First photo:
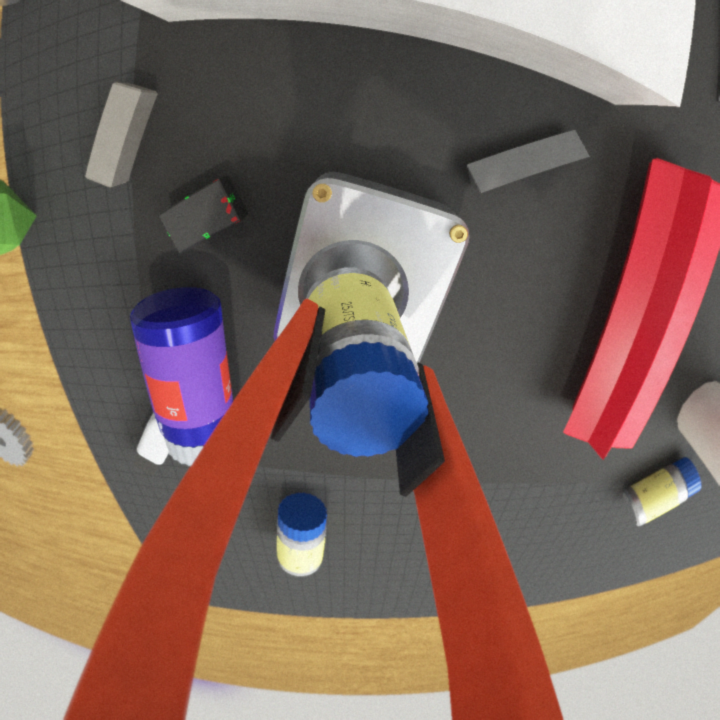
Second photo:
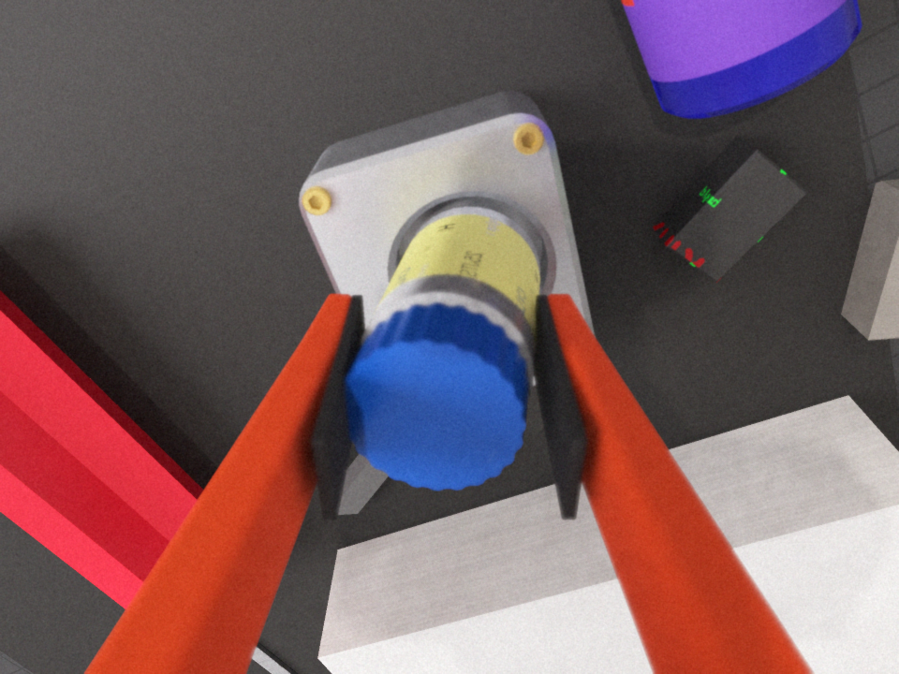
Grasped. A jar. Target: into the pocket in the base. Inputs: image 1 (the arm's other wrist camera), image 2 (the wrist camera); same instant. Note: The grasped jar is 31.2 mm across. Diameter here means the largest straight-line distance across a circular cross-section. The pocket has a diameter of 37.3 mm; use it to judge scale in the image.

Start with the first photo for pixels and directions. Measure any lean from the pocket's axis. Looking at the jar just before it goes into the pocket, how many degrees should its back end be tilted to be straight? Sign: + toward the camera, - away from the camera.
+5°
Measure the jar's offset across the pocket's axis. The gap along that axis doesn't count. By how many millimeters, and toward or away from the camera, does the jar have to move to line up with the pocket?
3 mm toward the camera.
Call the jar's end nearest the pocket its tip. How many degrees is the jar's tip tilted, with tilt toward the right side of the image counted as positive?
-7°
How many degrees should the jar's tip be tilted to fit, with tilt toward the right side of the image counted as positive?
7°
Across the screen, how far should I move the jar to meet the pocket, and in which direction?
2 mm to the right
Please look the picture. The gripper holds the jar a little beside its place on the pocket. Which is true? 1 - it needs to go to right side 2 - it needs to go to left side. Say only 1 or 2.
1
